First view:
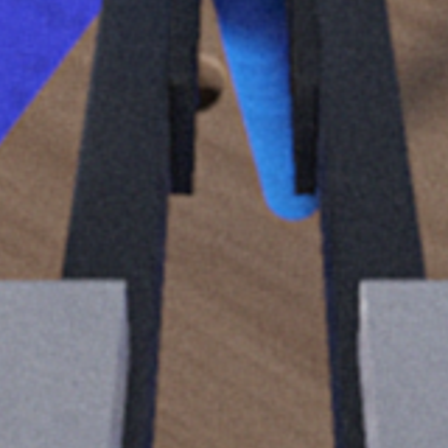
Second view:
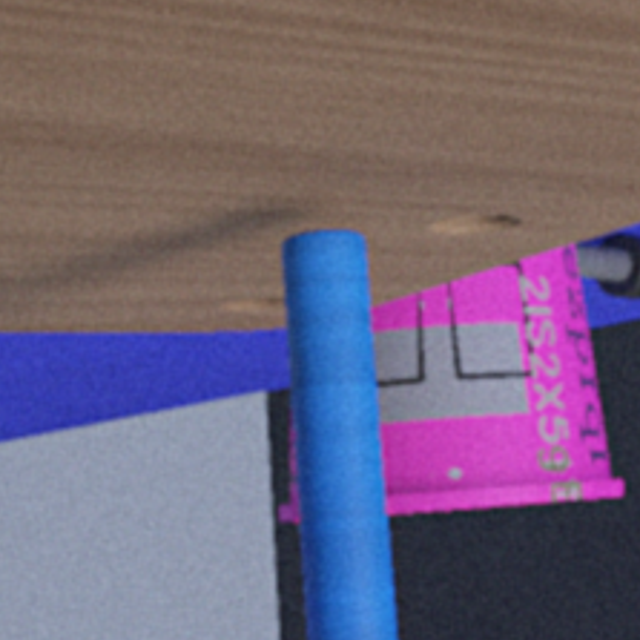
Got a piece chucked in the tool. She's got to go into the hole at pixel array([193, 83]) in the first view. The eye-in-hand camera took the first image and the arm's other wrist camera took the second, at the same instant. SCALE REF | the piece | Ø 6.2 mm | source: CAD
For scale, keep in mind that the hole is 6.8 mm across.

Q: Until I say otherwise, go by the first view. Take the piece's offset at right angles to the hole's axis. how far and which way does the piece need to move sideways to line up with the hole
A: 8.1 mm left
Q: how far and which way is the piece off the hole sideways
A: 8.1 mm right
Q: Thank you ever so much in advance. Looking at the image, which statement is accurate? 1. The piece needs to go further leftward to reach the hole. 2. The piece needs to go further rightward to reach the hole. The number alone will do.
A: 1
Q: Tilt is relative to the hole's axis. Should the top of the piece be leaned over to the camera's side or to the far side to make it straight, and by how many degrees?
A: To the far side, 1.7 degrees.
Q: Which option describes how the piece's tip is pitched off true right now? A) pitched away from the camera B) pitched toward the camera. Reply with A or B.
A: A
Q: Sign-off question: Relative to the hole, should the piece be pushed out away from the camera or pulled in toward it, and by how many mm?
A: Out away from the camera, 17.0 mm
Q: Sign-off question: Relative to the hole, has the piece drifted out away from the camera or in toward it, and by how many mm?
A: In toward the camera, 17.0 mm
